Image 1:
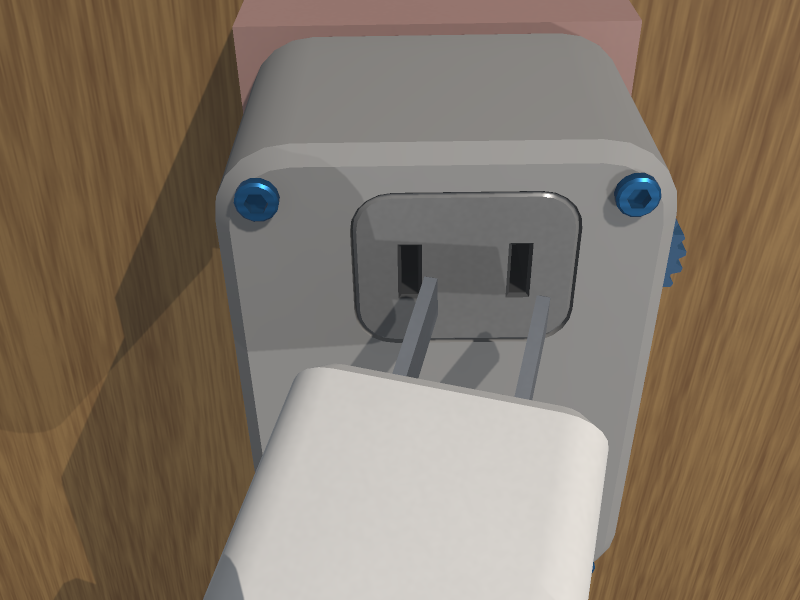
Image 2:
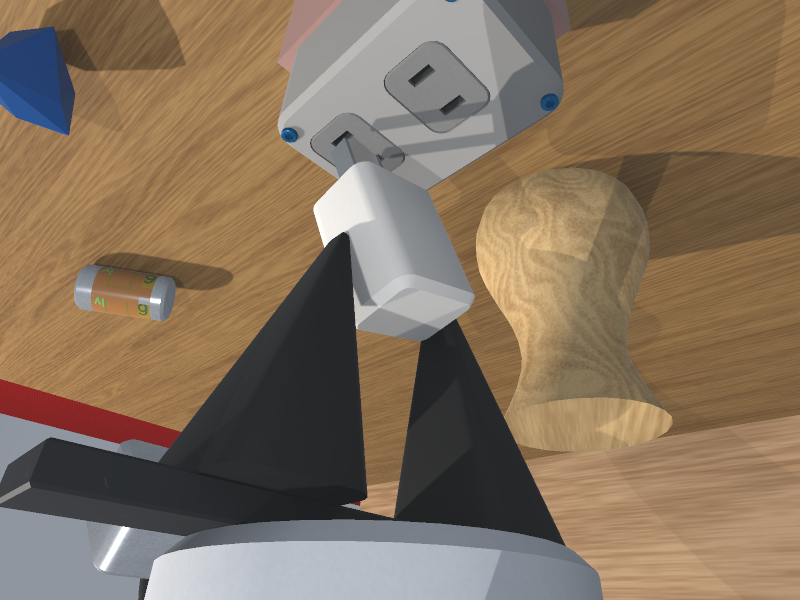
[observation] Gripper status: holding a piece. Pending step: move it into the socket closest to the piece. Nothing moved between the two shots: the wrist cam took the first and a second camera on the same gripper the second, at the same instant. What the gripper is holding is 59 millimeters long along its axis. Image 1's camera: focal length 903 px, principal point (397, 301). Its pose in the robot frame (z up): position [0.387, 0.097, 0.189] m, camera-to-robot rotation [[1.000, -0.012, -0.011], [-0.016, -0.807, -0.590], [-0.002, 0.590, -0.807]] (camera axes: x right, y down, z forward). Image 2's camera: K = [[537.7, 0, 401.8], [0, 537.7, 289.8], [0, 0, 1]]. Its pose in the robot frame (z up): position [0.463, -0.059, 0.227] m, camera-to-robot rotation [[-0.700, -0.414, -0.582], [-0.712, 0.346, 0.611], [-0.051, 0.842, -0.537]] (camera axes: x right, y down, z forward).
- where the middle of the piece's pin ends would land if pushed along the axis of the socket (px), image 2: (356, 144)
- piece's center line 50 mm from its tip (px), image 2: (405, 288)
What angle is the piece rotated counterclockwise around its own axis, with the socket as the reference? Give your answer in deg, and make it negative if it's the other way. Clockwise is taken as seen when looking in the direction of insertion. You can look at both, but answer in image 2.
0
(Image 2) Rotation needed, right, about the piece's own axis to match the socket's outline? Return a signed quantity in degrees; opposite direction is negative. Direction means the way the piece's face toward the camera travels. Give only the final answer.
0
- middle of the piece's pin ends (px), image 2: (354, 153)
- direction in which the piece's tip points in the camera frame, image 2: [-0.30, -0.82, 0.49]
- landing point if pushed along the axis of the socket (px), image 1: (483, 283)
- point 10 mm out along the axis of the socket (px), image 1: (469, 323)
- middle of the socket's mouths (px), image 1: (464, 271)
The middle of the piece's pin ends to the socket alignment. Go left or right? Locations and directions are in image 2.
right
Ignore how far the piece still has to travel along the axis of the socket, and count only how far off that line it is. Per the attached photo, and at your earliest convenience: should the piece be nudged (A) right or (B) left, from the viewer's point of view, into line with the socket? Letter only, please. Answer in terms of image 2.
A
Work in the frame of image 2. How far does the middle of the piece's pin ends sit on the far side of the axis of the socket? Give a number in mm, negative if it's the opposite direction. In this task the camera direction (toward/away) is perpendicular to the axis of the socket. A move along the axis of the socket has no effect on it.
-2.7
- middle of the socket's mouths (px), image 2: (358, 151)
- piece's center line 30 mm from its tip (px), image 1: (422, 542)
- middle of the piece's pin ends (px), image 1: (486, 302)
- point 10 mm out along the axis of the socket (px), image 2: (354, 174)
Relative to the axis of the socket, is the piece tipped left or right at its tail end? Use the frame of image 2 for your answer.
right
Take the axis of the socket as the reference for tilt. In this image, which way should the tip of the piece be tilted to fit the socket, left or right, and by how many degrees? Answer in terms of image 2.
Right, 20 degrees
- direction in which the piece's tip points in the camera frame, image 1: [0.26, -0.74, 0.62]
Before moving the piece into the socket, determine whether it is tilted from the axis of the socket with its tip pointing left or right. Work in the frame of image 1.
right
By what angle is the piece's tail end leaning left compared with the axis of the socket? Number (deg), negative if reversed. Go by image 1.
+17
